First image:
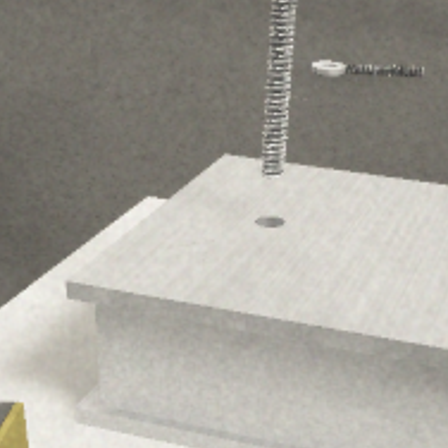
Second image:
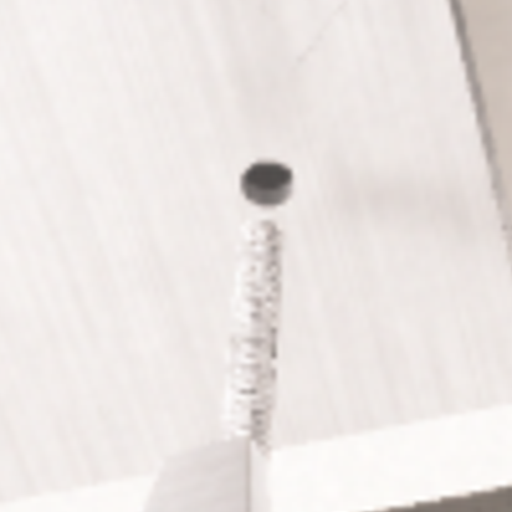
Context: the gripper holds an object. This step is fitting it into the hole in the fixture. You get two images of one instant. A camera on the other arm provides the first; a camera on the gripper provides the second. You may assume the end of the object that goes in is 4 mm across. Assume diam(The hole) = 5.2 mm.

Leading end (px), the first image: (272,175)
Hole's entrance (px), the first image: (270,221)
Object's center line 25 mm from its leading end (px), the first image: (282,19)
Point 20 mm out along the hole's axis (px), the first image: (273,104)
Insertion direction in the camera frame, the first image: [-0.04, 0.88, 0.47]
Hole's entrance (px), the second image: (267,183)
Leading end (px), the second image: (262,233)
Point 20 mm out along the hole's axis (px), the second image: (261,316)
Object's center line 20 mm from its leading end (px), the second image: (250,386)
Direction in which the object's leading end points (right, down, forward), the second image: [0.00, -0.49, 0.87]
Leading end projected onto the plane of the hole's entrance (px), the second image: (265,181)
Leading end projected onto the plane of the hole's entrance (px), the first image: (270,222)

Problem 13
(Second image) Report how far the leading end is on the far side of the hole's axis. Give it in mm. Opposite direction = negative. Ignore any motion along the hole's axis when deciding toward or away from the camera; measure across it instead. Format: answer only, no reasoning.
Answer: 0

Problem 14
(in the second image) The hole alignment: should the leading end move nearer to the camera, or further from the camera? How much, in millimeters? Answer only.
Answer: 0 mm

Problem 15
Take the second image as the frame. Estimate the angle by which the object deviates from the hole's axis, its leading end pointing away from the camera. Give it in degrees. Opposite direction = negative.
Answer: -2

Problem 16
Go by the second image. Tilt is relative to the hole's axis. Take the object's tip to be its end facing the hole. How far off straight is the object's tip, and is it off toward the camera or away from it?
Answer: 2°, toward the camera
